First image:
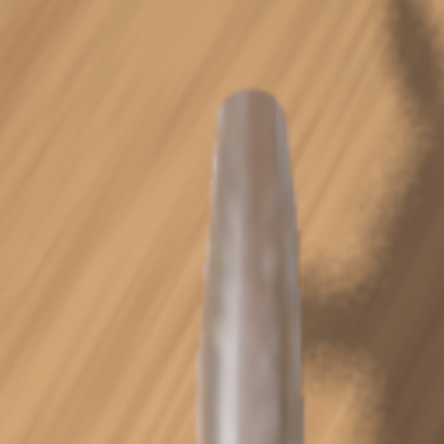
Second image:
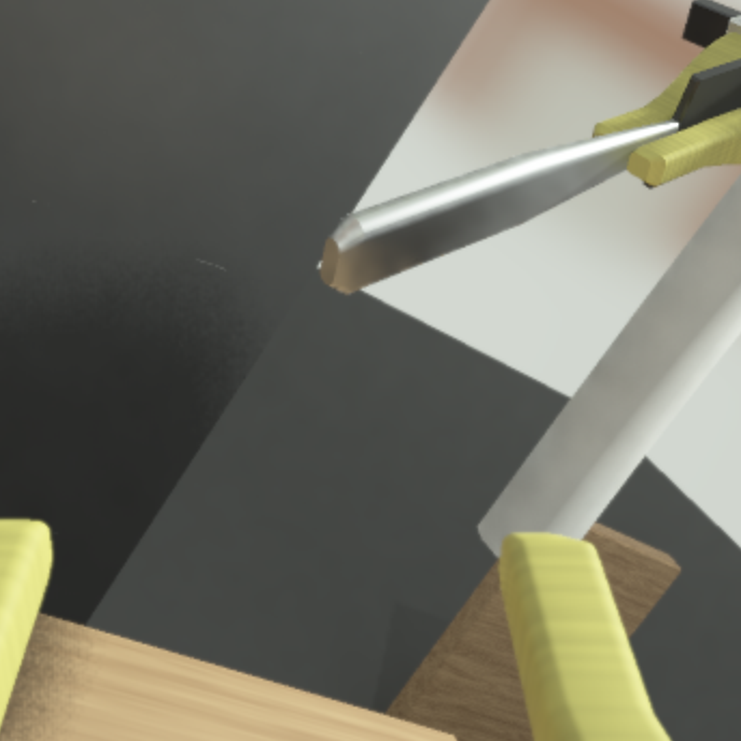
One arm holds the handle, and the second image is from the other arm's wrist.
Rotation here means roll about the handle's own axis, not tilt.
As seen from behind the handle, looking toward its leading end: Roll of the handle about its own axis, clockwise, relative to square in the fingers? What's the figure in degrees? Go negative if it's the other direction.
-7
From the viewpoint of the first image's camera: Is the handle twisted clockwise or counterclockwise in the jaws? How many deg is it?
7 deg counterclockwise
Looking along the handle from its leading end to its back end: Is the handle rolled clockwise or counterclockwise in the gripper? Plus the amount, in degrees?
7 deg clockwise
